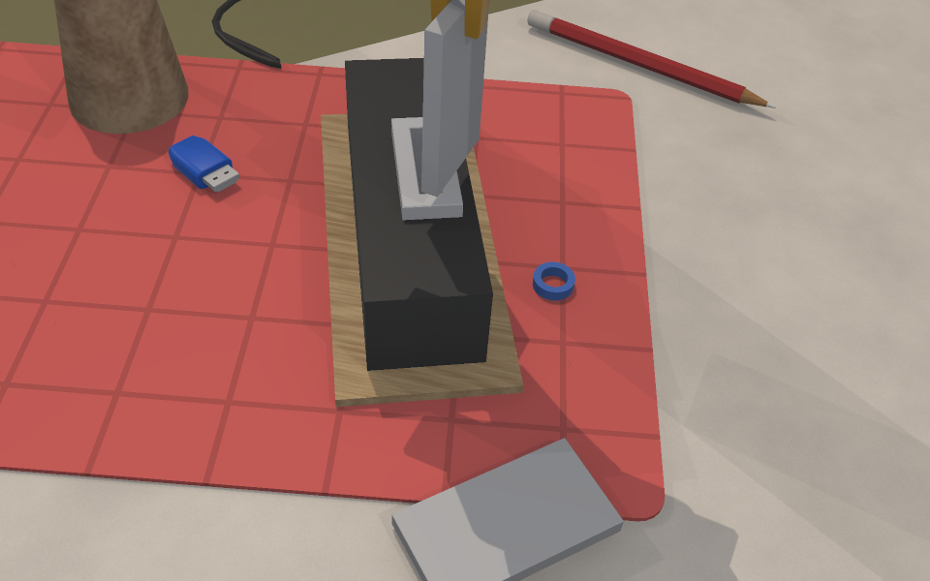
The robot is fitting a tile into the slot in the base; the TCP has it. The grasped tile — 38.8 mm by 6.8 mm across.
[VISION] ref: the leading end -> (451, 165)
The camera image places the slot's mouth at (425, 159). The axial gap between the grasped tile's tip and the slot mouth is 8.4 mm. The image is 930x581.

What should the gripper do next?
Twist the tile 32.0° counterclockwise, as seen from its top. Move the tile 10 mm left and 13 mm farther from the camera. Then slide it straight in.

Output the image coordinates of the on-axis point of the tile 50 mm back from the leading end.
(456, 56)

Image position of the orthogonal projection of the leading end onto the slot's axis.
(426, 142)

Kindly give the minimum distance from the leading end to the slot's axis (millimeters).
17 mm
